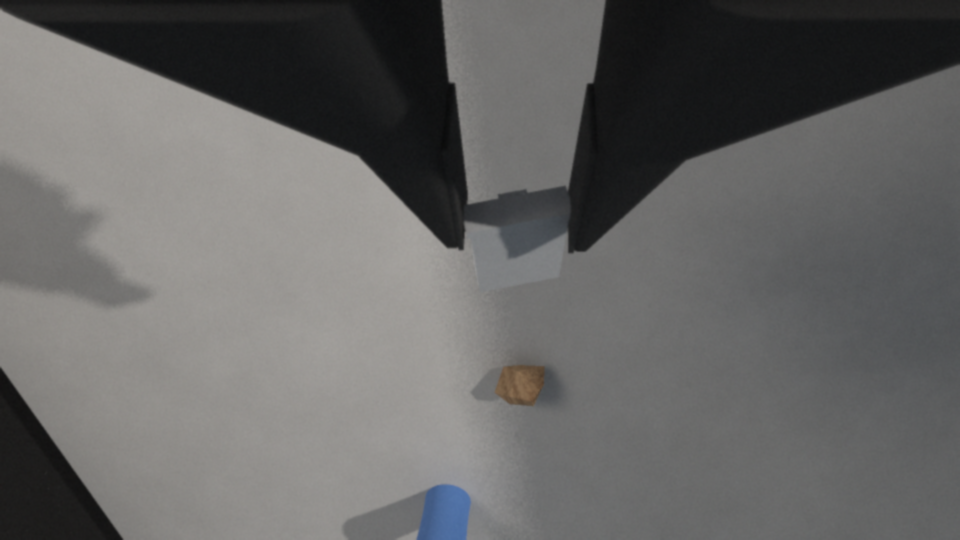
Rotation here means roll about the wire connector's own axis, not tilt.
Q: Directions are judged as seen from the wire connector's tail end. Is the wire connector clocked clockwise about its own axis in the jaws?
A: No
